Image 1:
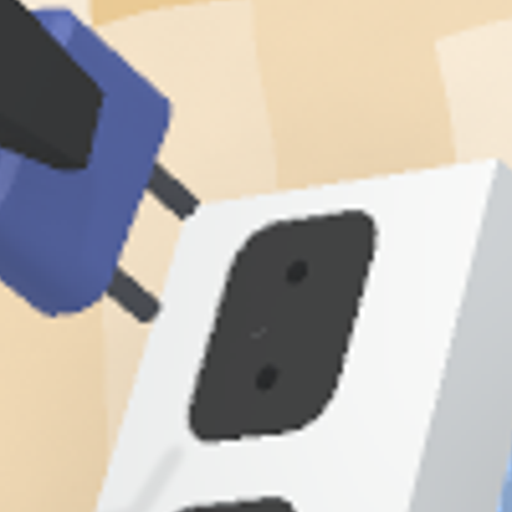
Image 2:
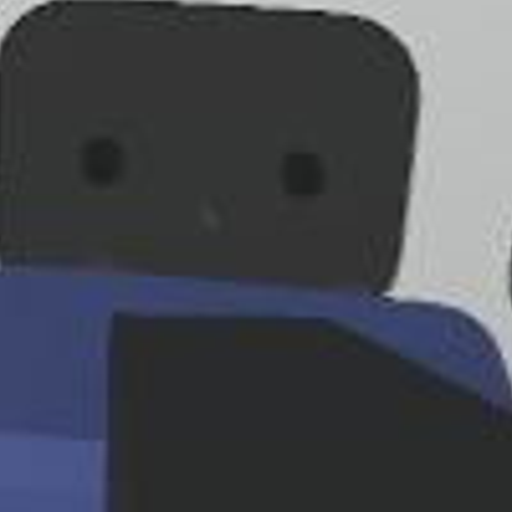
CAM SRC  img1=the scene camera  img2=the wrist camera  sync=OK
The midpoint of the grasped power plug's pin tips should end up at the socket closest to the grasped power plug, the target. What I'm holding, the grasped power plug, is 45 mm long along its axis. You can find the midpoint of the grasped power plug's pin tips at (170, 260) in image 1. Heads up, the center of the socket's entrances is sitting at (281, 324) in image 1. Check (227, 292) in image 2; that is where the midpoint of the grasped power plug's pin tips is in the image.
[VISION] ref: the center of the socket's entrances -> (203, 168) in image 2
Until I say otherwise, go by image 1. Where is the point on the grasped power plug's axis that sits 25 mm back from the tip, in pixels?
(75, 178)

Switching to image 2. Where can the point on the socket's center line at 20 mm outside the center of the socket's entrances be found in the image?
(209, 246)

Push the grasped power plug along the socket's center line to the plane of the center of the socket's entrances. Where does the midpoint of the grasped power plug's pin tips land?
(216, 180)

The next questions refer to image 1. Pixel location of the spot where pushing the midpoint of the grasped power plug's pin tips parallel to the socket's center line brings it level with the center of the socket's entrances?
(274, 332)

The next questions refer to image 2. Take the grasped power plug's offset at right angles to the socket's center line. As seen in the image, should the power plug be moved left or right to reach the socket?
Left

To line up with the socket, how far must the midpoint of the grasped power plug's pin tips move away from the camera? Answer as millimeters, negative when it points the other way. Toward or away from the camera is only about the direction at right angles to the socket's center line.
-1.3

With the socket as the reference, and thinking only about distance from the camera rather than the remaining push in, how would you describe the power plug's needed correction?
Closer to the camera

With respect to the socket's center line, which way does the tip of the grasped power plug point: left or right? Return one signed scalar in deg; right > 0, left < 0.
+3.3
